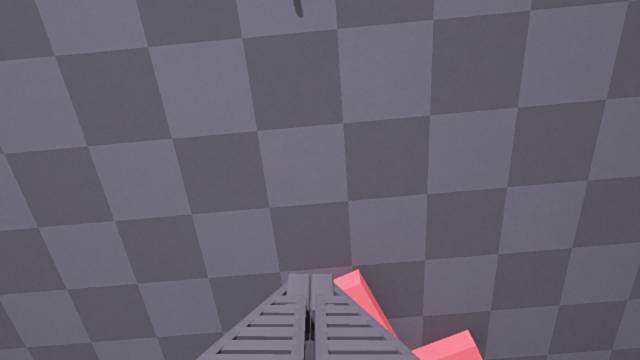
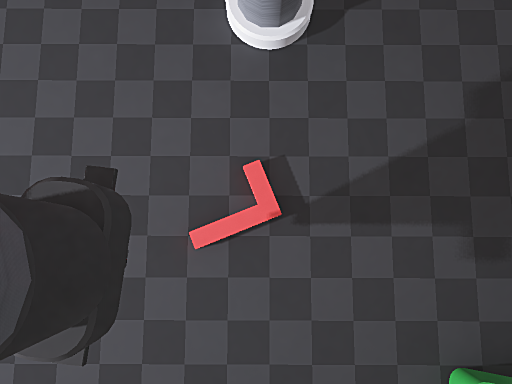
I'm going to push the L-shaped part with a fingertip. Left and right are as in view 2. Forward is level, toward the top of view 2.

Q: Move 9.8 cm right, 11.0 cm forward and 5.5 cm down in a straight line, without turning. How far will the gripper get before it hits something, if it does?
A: All the way
